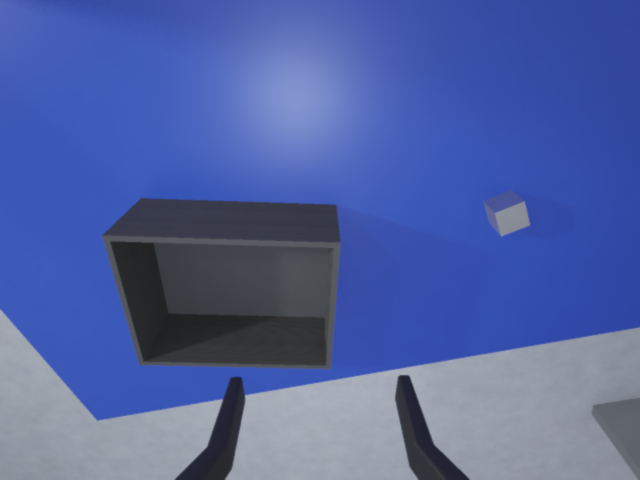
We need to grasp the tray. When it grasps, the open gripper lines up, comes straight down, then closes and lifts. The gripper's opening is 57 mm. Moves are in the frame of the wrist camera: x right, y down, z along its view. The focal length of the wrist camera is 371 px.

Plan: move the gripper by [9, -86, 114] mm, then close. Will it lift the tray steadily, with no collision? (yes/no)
no

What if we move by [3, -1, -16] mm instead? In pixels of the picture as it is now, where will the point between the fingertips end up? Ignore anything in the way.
[329, 405]

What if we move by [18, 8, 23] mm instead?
[361, 385]
